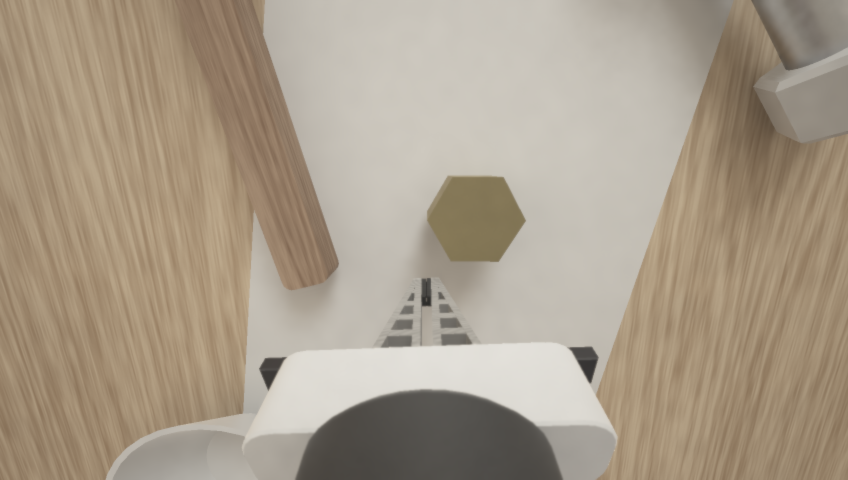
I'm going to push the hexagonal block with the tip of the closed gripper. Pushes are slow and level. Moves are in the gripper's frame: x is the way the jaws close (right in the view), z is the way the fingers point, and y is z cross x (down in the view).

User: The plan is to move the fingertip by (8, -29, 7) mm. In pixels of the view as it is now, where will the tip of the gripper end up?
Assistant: (439, 228)

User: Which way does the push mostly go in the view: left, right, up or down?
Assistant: up

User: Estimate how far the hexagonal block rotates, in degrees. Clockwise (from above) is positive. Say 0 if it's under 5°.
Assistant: 13
